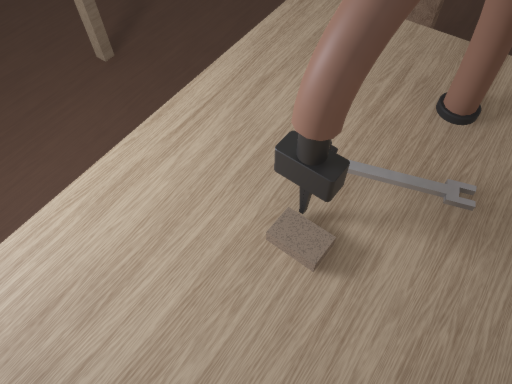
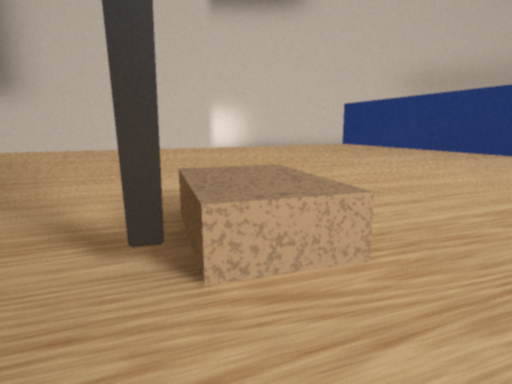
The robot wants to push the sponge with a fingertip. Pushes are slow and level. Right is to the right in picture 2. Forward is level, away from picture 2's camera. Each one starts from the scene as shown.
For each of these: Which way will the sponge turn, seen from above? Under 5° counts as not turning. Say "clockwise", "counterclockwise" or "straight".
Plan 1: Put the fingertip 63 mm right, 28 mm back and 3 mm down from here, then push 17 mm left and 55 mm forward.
straight
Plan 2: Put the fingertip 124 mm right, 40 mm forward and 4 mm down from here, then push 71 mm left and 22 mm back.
clockwise
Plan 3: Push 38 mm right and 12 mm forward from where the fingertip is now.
counterclockwise
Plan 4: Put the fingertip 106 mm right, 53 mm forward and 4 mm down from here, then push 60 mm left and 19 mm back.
clockwise
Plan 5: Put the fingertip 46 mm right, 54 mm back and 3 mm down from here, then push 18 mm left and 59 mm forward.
clockwise
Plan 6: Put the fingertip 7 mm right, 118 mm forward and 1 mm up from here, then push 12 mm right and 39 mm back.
straight
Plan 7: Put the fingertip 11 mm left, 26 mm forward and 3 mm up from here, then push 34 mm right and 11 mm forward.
straight
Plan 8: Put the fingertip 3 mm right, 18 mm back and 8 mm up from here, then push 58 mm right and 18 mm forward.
counterclockwise
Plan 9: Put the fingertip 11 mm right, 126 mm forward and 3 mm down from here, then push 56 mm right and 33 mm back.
clockwise
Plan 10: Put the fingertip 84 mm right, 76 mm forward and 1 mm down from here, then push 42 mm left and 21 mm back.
counterclockwise
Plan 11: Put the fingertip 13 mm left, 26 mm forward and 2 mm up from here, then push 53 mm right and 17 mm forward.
straight
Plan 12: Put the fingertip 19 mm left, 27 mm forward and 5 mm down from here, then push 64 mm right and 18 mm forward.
straight
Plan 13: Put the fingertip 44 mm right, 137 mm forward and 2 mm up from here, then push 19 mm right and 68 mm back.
clockwise
